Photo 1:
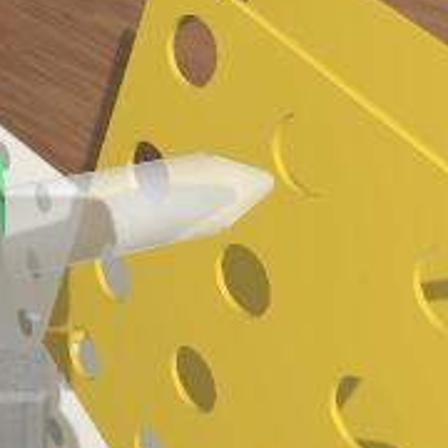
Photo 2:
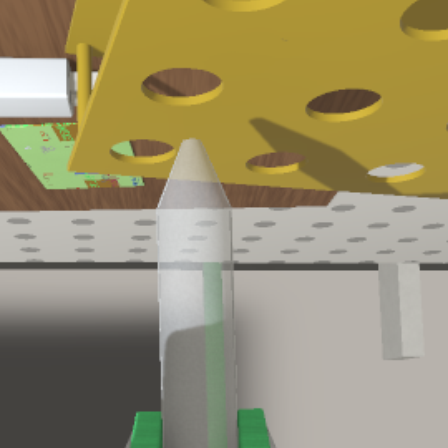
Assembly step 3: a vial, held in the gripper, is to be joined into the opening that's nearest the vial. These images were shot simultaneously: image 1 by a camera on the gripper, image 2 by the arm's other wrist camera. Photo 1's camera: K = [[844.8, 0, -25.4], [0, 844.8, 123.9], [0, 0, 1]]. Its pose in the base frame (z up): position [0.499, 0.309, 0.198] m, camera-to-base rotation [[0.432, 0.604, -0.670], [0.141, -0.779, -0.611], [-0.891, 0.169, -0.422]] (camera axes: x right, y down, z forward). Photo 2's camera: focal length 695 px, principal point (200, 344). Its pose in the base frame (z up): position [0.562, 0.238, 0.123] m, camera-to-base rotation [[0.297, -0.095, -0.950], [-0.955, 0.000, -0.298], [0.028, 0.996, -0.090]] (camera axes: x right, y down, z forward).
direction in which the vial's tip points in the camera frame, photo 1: [0.93, -0.14, 0.34]
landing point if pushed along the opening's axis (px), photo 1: (315, 168)

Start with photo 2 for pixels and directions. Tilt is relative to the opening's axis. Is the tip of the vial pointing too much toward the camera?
Yes
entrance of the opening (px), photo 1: (305, 154)
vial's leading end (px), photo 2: (192, 141)
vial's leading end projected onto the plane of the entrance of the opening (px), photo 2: (190, 80)

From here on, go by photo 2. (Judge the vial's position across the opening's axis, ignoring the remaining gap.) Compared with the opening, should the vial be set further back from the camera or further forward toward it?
Further back

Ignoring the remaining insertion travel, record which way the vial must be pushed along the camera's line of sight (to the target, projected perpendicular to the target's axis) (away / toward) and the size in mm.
Away, 3.7 mm
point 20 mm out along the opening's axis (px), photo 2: (184, 165)
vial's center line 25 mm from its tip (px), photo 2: (194, 244)
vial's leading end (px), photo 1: (267, 181)
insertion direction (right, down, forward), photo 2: [-0.03, -1.00, 0.09]
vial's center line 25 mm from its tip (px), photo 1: (174, 199)
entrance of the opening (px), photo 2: (182, 87)

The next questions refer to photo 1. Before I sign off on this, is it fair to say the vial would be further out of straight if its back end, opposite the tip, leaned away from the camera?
Yes
